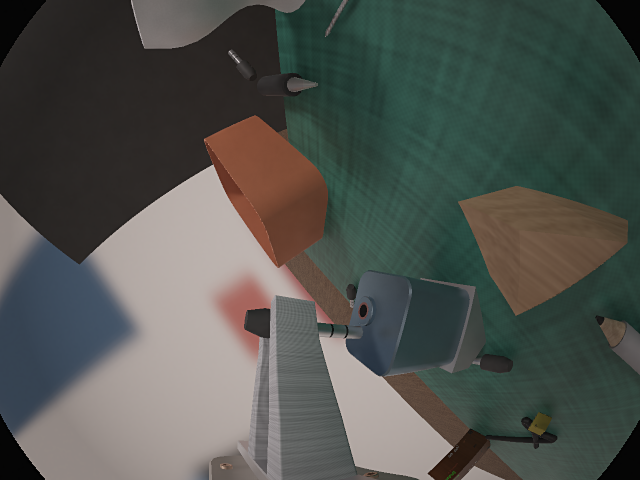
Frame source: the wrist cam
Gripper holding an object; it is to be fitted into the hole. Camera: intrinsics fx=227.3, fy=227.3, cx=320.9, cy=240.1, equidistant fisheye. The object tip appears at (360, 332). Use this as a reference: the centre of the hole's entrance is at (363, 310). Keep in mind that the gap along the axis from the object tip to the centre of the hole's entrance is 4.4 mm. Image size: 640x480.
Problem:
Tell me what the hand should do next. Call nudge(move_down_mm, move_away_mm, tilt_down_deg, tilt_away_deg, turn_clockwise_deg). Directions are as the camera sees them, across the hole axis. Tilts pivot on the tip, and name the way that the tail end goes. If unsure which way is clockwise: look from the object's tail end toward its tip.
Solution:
nudge(-11.1, 5.7, 0, 1, 0)
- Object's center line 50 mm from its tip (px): (255, 321)
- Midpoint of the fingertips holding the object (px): (285, 310)
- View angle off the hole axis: 55°
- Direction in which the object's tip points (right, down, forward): [0.90, 0.24, 0.37]
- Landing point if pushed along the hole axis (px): (367, 332)
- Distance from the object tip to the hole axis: 12.5 mm
